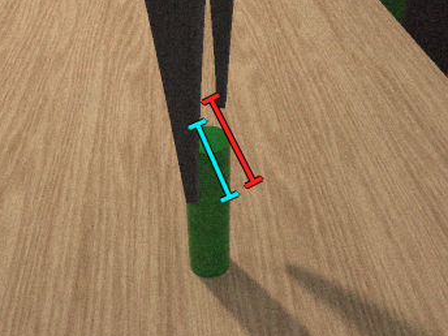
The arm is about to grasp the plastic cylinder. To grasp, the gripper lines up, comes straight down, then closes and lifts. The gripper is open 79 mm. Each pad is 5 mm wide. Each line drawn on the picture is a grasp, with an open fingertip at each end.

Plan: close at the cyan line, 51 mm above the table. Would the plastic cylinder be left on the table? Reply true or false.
true
